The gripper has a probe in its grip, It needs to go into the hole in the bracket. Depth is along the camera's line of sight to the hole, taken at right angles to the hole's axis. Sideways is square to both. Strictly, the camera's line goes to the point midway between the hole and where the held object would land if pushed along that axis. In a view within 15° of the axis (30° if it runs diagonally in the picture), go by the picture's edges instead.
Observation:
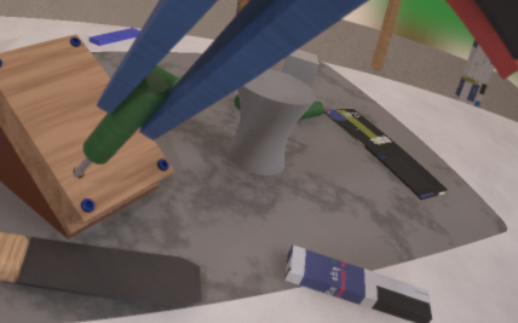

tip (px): [73, 177]
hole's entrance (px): [79, 172]
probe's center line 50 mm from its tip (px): [130, 112]
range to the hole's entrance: 20.1 cm
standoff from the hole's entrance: 7 mm
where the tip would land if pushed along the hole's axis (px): [67, 184]
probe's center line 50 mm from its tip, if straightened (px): [130, 112]
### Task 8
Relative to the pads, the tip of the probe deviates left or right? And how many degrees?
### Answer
0°
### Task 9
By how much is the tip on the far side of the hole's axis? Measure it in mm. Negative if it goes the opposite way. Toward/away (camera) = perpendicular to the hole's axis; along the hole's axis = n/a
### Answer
-9
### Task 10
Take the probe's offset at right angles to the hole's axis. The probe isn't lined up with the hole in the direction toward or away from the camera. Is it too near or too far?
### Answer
Too near
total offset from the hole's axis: 9 mm
